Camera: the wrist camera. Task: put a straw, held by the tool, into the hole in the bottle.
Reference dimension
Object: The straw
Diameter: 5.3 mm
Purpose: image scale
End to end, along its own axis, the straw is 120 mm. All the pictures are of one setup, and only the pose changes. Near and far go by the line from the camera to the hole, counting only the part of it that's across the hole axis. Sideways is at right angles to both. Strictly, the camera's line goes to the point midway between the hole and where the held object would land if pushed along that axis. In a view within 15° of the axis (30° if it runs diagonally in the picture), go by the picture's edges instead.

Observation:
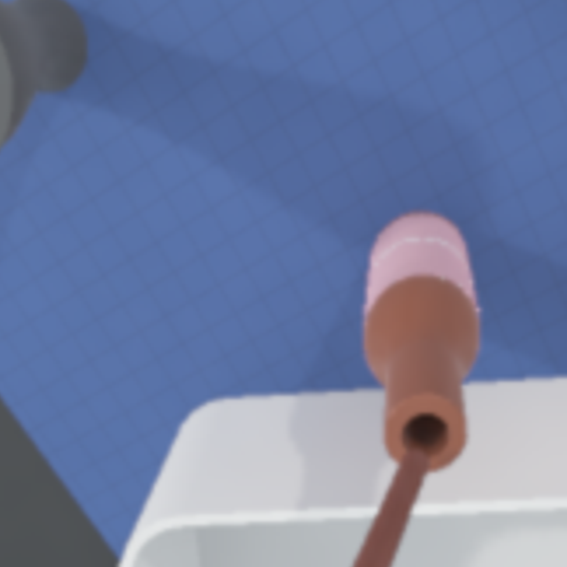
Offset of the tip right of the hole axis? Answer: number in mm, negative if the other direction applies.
-2
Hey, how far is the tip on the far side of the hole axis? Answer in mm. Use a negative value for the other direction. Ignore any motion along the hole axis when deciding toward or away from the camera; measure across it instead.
3
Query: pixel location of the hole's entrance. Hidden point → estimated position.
(425, 435)
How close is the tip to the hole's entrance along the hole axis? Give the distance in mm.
6 mm

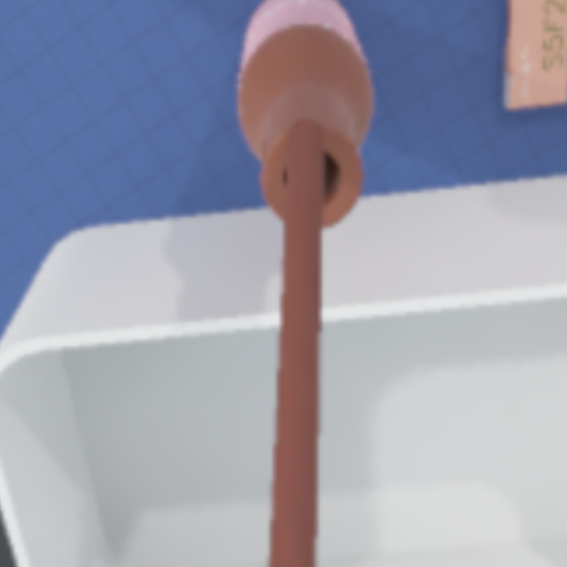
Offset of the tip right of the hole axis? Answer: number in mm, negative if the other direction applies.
-1
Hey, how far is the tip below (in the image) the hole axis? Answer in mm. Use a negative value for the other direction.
-6
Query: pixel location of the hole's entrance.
(312, 179)
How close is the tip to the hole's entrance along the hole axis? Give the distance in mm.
Unclear from nearly end-on: roughly 0 to 8 mm. A look from the side would help.

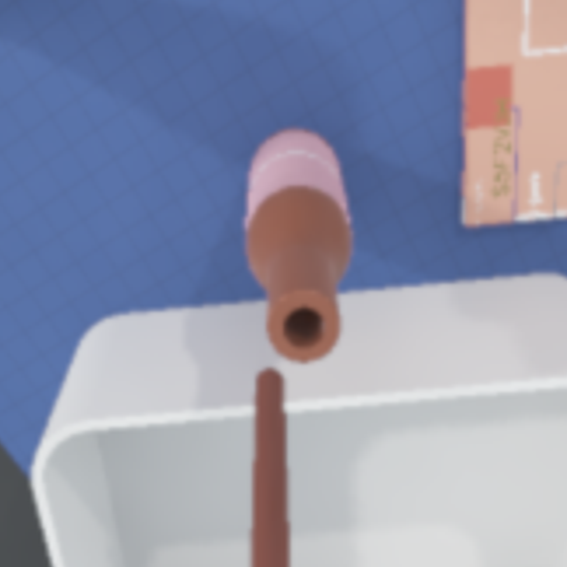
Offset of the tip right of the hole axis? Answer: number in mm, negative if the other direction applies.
-7
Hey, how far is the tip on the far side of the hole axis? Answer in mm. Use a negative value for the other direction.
-4
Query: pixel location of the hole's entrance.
(304, 328)
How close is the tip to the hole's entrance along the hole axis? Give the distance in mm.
37 mm

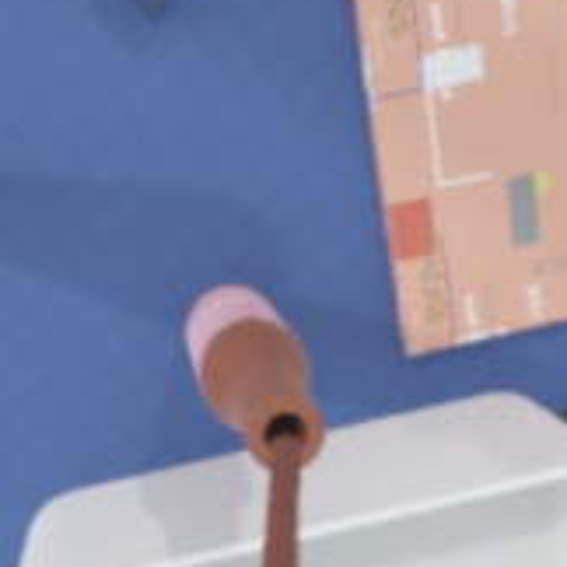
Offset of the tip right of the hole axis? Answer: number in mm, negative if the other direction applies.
-1
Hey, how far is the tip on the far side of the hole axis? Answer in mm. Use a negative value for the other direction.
-1
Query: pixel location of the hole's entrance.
(285, 435)
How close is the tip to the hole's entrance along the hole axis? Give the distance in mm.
11 mm

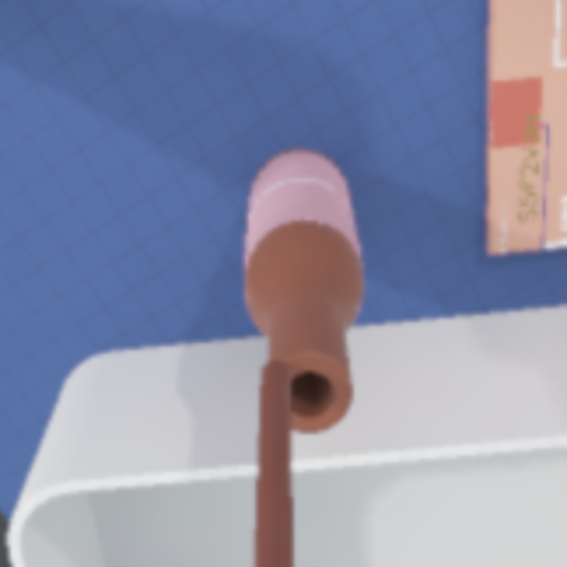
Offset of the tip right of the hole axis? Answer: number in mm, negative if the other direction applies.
-6
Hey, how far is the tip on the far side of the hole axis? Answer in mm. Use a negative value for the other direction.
-4
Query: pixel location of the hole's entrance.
(309, 395)
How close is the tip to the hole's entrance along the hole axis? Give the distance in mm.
0 mm
